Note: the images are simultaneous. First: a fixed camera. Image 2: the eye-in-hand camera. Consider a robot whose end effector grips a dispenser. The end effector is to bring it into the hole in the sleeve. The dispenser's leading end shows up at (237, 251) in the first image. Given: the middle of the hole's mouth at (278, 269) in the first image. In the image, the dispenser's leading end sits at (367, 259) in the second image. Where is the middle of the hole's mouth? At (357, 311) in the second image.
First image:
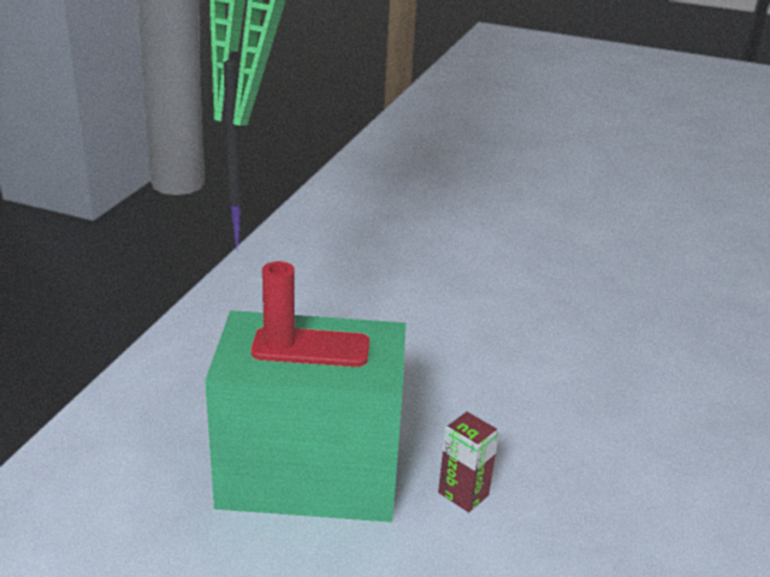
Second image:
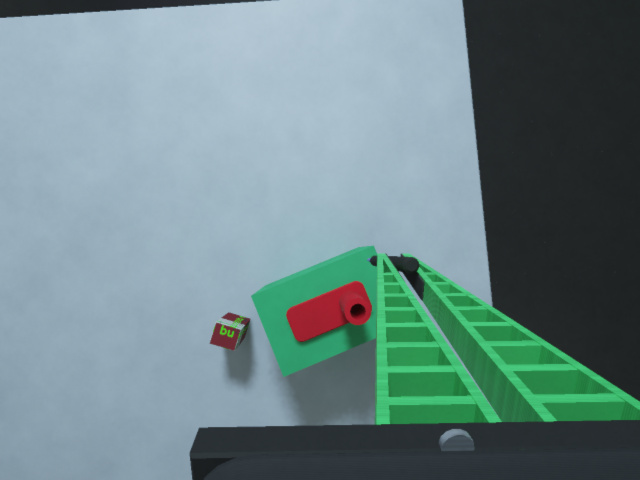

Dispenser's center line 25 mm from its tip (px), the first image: (235, 211)
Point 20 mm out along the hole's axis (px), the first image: (277, 240)
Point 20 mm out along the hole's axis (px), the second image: (361, 316)
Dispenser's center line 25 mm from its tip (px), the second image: (374, 260)
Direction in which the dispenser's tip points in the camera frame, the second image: [-0.03, 0.03, 1.00]
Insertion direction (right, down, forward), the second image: [-0.03, 0.03, 1.00]
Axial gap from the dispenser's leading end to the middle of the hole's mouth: 31.4 mm
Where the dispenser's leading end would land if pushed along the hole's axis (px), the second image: (361, 258)
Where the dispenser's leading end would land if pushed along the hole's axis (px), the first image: (239, 298)

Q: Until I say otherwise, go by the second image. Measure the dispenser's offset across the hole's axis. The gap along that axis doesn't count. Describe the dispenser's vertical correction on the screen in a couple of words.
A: Move it down

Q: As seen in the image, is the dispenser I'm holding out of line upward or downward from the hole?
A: upward

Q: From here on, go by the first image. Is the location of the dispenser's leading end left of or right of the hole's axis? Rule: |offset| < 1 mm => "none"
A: Left
